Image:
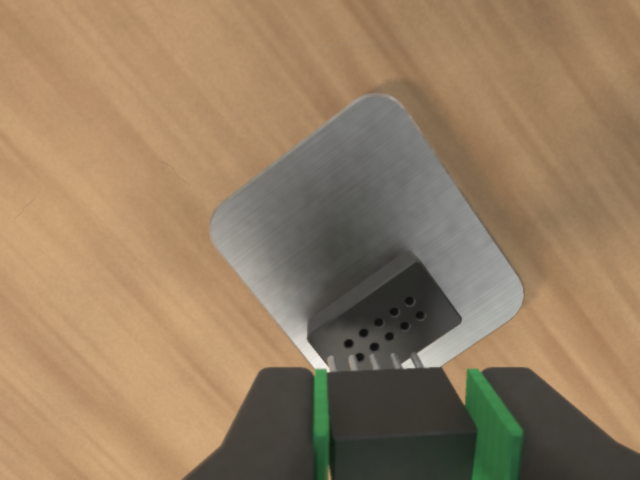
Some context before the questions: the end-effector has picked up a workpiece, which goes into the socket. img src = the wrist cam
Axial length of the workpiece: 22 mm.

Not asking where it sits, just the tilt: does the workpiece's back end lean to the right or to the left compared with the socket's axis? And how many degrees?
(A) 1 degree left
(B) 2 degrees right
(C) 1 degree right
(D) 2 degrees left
B
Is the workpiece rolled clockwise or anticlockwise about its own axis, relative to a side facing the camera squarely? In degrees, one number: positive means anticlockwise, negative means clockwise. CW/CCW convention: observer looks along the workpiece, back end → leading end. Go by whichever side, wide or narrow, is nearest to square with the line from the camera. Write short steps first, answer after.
Across its leading end, its midline runs from (327,368) to (416,364)
Square to the camera, that would run from (329,381) to (415,351)
So it's rolled about 19° clockwise
=> -19
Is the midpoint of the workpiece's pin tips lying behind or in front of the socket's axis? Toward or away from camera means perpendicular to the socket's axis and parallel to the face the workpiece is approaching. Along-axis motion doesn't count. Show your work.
Leading end at (372,366), socket at (384,330)
Gap along the axis ≈ 10.0 mm
Pushed straight in, it lands at (366,342)
Its miss has a component of 6.4 px away from the viewer
Scale that way ≈ 4.97 px/mm
Offset = 6.4 / 4.97 = 1.3 mm
=> Behind
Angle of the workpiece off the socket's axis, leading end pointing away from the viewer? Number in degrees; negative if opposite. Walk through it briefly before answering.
If it were straight, the workpiece would be seen about 27° from end-on
It's seen about 34° from end-on
Its back end leans 34 - 27 = 7° away from the viewer, so its leading end points toward the viewer
=> -7
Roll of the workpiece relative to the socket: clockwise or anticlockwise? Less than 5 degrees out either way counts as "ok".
Clockwise
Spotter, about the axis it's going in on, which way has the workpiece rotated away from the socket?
Clockwise
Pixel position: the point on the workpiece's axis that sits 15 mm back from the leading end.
(392,425)
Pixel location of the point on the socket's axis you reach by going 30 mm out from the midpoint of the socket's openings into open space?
(418,420)
